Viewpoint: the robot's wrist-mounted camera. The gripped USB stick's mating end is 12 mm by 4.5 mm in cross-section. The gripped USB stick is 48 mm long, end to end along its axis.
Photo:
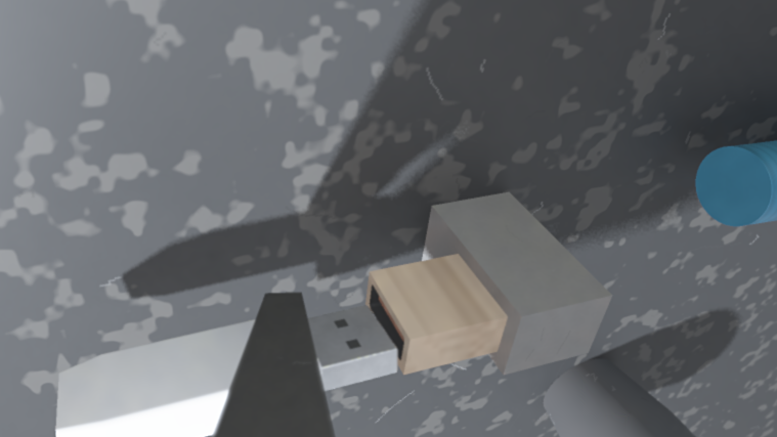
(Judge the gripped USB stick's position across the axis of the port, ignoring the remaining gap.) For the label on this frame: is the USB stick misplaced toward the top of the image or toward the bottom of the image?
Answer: Bottom

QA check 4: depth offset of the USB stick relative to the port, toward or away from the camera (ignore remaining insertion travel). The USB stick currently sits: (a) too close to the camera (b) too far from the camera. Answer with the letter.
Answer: a

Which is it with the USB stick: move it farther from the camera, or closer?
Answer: Move it farther from the camera, 2.7 mm.

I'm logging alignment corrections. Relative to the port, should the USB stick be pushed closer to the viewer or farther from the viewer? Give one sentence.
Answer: It should be pushed farther from the viewer.

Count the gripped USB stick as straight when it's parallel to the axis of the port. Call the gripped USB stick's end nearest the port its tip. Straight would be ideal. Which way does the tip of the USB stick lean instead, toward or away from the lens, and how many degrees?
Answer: Toward the lens, 2°

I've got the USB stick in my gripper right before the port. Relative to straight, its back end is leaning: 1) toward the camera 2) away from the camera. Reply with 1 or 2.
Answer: 2

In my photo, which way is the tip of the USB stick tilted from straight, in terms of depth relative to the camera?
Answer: Toward the camera
